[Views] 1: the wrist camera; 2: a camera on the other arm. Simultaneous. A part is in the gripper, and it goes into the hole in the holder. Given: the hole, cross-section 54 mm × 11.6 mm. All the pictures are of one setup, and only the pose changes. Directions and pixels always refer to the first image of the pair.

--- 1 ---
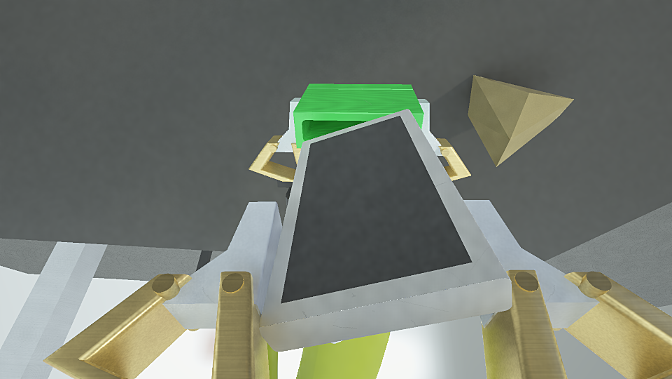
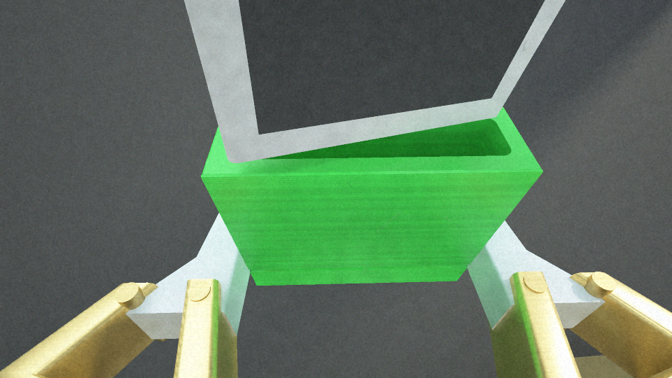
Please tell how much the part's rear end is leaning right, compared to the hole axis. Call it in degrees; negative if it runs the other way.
4.3

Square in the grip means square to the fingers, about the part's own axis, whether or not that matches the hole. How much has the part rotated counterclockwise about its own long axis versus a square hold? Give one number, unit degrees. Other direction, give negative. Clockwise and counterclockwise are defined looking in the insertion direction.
17.8
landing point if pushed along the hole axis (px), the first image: (356, 132)
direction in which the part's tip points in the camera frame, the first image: [0.01, -0.55, 0.84]

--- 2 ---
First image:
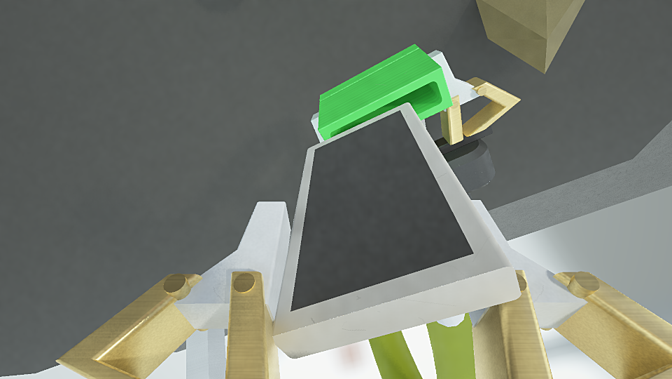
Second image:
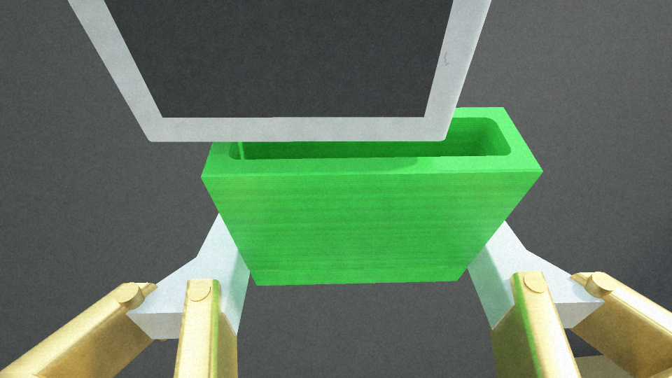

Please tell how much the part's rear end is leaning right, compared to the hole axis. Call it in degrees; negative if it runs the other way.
-0.7

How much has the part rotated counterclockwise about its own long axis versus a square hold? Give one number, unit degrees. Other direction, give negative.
25.7
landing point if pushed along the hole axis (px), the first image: (359, 132)
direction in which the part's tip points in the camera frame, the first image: [0.01, -0.55, 0.84]
